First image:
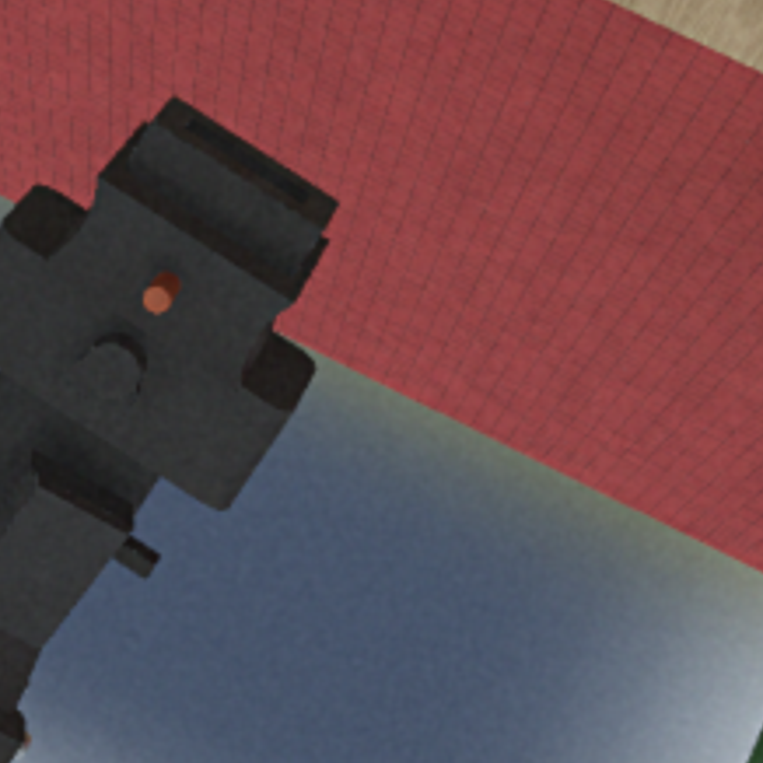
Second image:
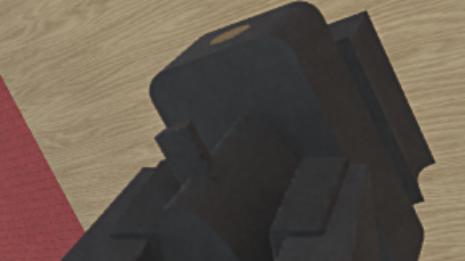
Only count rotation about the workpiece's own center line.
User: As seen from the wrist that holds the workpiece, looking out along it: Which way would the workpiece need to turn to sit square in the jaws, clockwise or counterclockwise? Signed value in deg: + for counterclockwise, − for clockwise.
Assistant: -19

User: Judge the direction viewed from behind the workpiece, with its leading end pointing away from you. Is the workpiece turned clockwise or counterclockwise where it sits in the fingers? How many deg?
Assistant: 19° counterclockwise

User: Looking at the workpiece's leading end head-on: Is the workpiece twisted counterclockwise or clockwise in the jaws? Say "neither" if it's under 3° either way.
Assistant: Clockwise

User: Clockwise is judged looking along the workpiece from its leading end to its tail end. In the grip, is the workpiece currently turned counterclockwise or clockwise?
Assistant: Clockwise
